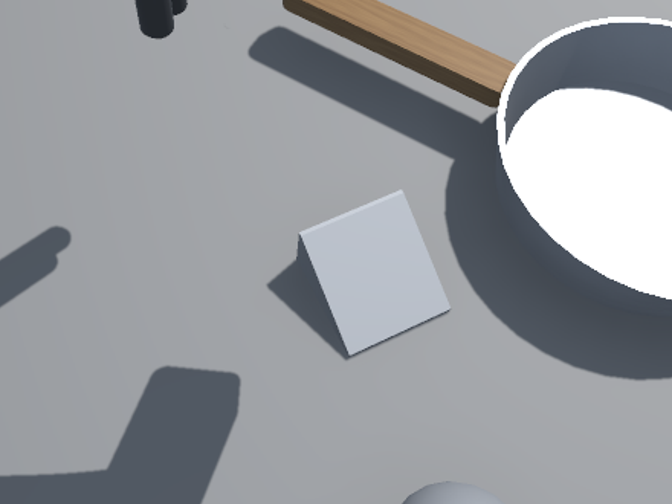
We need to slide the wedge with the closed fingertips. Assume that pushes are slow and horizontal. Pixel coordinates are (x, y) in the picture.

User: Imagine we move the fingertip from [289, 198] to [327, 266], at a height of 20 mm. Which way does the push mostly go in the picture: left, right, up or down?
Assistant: down

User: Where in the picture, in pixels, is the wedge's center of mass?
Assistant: [366, 262]

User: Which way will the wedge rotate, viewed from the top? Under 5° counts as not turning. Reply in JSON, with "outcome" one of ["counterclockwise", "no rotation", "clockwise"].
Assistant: {"outcome": "counterclockwise"}
